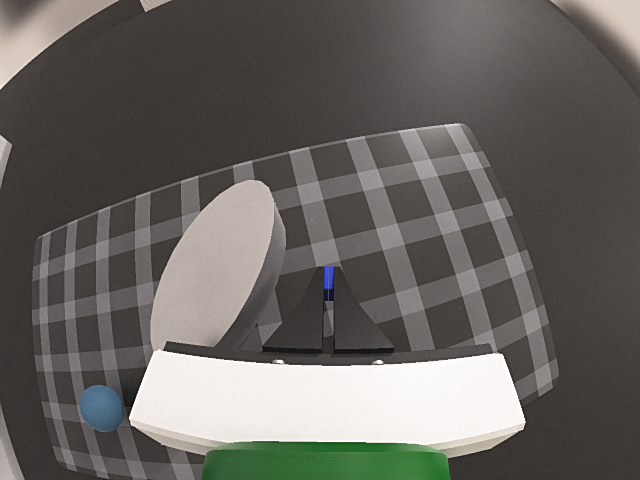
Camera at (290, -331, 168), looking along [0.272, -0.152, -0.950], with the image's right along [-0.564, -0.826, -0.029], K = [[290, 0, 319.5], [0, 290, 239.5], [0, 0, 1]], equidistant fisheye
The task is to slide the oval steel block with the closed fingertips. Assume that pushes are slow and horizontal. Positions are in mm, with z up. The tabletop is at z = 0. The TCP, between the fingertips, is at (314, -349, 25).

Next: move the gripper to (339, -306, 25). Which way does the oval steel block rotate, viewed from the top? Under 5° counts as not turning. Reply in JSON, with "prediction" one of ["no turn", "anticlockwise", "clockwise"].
{"prediction": "no turn"}

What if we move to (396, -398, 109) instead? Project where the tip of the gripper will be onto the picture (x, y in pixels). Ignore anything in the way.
(312, 3)

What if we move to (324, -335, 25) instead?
(295, 271)

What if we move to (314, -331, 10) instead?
(302, 295)

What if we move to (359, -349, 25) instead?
(281, 205)

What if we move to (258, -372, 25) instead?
(429, 333)

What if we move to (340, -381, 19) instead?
(349, 205)
